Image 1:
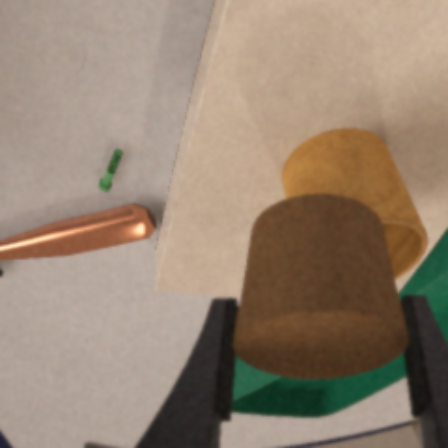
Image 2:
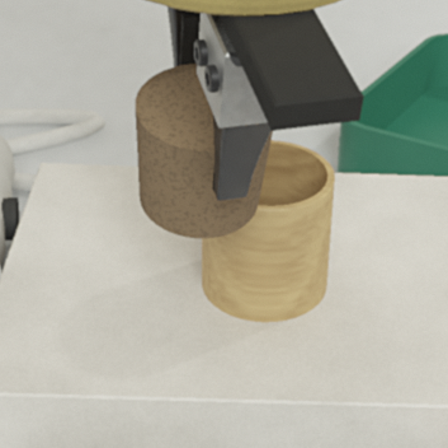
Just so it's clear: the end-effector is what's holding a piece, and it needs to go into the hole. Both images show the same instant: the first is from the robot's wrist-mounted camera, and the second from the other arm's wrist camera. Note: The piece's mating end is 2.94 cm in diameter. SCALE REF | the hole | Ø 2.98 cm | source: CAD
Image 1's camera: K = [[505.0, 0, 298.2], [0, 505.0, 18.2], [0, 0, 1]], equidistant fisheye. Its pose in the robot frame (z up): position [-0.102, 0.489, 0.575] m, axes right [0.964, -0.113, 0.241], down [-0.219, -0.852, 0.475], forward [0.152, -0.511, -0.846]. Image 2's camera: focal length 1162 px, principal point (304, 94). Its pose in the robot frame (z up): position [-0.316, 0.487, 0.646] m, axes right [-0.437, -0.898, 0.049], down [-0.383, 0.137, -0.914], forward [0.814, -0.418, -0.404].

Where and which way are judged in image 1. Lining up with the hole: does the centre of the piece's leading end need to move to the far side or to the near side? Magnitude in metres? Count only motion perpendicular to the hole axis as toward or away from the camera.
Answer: 0.0244 m to the far side
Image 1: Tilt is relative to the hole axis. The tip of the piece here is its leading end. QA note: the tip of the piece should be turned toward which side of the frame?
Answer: Left
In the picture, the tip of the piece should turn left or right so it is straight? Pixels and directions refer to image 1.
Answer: left
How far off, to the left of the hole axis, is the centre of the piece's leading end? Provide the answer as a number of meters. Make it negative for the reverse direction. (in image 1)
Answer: 0.0093
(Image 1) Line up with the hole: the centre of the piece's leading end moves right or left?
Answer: right
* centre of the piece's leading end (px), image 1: (317, 236)
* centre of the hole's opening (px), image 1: (366, 260)
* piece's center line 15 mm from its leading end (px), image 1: (319, 295)
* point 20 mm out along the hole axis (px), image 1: (388, 326)
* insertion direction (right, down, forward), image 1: [-0.17, -0.46, 0.87]
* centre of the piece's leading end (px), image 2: (199, 196)
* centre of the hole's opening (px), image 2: (269, 172)
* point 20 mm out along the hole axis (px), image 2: (271, 103)
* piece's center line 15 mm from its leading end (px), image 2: (203, 147)
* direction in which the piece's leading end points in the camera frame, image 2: [-0.11, 0.79, 0.60]
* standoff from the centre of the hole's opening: 0.0058 m
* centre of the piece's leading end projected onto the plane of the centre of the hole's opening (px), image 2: (199, 216)
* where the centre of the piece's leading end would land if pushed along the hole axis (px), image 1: (312, 215)
